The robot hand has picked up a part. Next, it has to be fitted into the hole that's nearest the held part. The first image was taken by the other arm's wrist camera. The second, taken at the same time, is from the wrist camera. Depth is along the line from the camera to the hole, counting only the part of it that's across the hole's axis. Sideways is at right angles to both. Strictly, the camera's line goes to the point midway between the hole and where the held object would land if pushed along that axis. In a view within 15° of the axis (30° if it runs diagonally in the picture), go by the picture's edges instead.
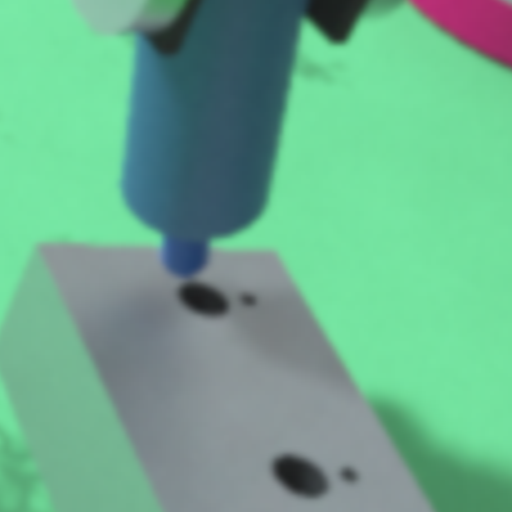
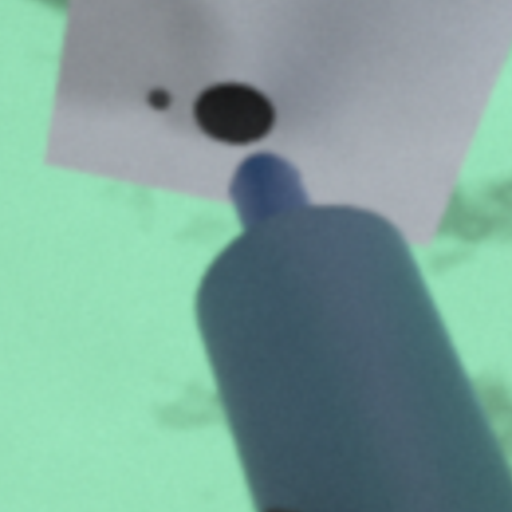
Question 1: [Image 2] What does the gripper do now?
Tilt the part's rear end 19° left and 4° away from the camera, pivoting on its tip. Shift the part 2.7 mm left and 3.0 mm towards the camera. Then guide it straight in.
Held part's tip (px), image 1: (183, 264)
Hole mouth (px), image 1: (203, 299)
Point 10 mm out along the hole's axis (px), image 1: (233, 238)
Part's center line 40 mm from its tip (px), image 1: (218, 25)
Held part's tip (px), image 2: (259, 172)
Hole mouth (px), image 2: (234, 114)
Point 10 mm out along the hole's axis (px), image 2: (221, 198)
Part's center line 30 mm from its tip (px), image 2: (364, 447)
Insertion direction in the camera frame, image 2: [0.08, -0.72, 0.69]
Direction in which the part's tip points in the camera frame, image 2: [-0.25, -0.68, 0.69]
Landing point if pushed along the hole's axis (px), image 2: (263, 146)
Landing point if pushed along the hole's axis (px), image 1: (173, 284)
